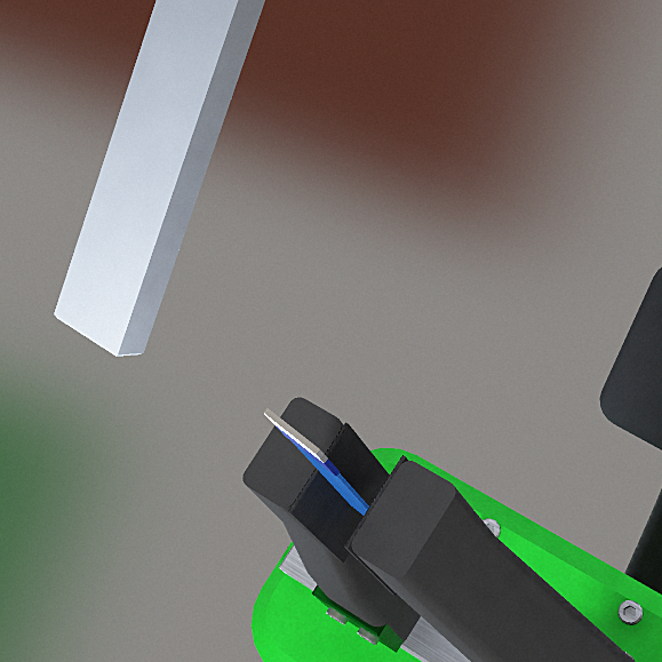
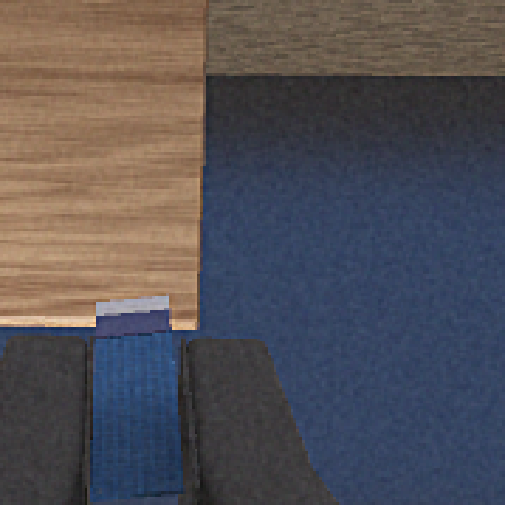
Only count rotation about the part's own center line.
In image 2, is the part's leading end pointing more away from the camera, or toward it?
away
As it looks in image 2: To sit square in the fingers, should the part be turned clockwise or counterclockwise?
clockwise
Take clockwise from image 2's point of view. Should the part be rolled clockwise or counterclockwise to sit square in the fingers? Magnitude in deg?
7 degrees clockwise
